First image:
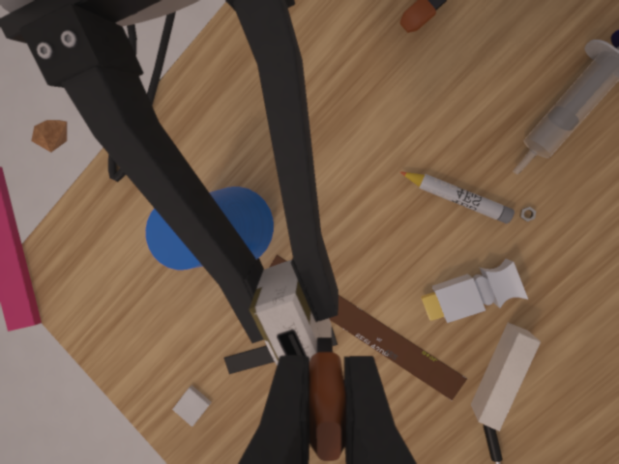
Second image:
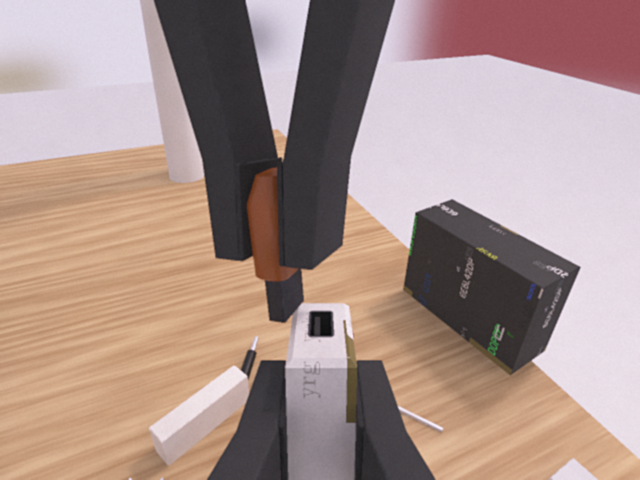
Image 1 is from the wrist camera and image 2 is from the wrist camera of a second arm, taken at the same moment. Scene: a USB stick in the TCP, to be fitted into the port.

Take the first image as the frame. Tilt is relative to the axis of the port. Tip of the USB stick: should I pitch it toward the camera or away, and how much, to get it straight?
Toward, 4°

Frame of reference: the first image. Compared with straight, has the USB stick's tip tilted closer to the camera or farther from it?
Farther from the camera.

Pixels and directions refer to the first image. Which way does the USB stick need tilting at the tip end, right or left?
Right

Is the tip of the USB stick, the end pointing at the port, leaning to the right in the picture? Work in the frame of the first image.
No

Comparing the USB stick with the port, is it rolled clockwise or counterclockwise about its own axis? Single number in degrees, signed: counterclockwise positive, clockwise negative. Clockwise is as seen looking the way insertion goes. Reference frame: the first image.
-21

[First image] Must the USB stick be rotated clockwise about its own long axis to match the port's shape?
no

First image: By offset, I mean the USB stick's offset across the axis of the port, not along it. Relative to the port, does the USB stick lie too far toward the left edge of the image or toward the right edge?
It lies too far toward the right edge.

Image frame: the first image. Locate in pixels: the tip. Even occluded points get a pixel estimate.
(324, 355)

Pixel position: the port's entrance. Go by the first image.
(293, 350)

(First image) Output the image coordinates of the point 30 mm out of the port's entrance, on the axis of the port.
(282, 423)

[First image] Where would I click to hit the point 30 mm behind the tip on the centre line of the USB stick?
(327, 423)

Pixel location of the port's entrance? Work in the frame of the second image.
(321, 323)

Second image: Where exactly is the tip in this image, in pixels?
(287, 310)

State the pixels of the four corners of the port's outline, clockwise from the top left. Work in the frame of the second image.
(311, 311), (331, 311), (332, 336), (309, 336)

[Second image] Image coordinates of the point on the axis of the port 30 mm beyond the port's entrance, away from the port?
(321, 204)

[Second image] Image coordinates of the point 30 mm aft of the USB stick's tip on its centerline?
(276, 196)

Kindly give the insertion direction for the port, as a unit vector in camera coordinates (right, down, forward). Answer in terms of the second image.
[0.00, 0.96, 0.29]

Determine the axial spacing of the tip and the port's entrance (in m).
0.001 m

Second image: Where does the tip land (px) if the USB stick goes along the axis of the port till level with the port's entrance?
(287, 315)

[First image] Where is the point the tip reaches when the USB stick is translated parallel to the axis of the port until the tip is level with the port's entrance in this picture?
(324, 352)
